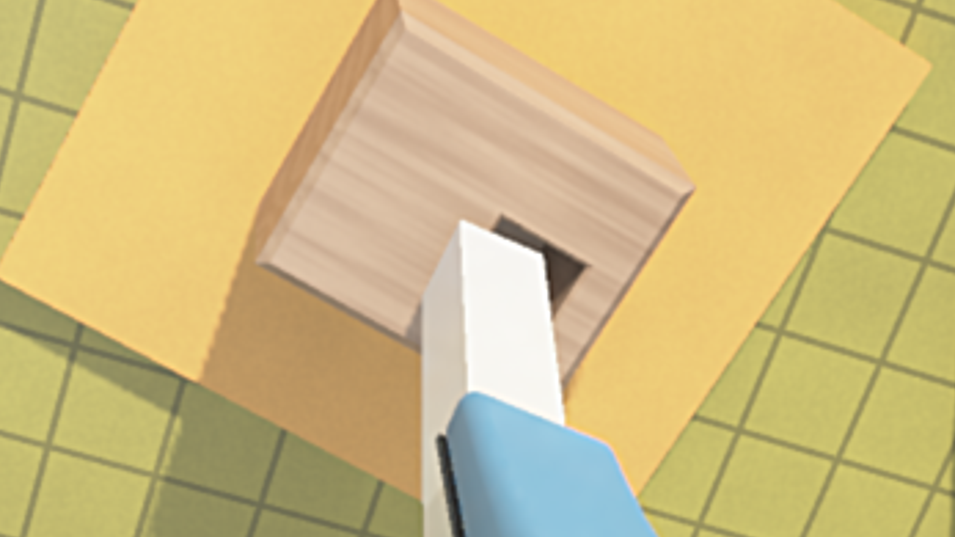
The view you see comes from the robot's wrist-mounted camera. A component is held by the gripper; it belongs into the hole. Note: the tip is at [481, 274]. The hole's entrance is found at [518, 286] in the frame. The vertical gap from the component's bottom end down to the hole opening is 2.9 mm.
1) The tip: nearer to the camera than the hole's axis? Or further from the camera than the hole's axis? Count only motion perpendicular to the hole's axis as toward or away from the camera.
nearer
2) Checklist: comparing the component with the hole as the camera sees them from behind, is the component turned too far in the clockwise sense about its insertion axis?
No
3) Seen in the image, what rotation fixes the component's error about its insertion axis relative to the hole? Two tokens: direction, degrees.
clockwise 6
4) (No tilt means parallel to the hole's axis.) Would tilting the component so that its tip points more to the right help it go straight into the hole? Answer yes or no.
no
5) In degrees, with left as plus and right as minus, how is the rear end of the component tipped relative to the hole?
+5°
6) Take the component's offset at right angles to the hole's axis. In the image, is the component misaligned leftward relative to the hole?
Yes
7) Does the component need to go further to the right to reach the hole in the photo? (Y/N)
Y
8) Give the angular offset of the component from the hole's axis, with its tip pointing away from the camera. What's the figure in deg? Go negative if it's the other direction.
-4
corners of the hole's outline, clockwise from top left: [502, 218], [587, 268], [533, 351], [449, 303]
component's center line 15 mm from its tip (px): [485, 335]
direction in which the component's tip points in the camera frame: [0.00, -0.52, 0.85]
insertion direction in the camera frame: [-0.06, -0.43, 0.90]
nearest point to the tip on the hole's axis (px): [521, 294]
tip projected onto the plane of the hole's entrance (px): [479, 265]
